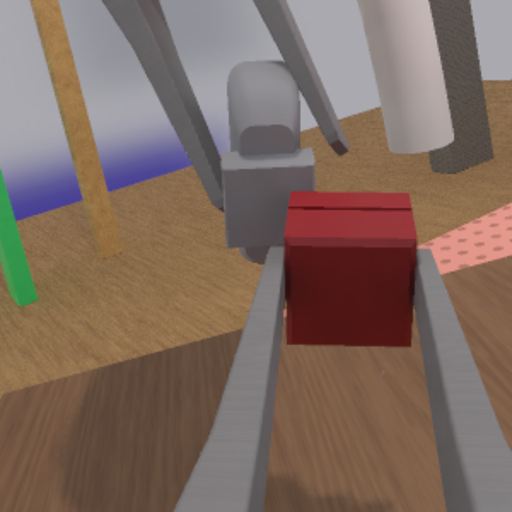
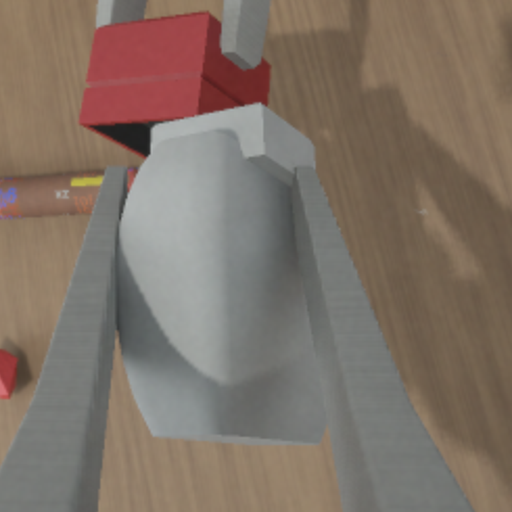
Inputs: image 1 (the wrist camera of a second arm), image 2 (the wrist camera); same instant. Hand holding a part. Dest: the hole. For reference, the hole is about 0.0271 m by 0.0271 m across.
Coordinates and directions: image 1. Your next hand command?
Swing the part's rear end 8 degrees to the right, pivoting on its tip. Shift the part 0.0211 m to the right and 0.0075 m away from the viewer. Then guide it straight in.
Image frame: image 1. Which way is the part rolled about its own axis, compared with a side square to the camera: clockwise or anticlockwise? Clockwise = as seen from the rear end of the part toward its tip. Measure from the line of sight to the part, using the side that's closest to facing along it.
anticlockwise
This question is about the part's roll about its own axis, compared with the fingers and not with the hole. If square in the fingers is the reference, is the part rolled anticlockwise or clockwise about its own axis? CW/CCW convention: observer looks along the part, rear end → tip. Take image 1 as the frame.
anticlockwise
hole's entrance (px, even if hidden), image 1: (348, 243)
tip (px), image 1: (270, 207)
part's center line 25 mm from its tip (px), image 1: (266, 167)
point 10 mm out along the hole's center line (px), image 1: (348, 224)
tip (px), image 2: (234, 132)
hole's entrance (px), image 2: (172, 141)
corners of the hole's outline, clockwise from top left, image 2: (87, 125), (194, 118), (254, 157), (153, 161)
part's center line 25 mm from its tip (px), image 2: (237, 259)
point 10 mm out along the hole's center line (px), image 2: (166, 186)
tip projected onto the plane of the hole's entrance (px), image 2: (234, 123)
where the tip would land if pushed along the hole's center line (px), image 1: (269, 210)
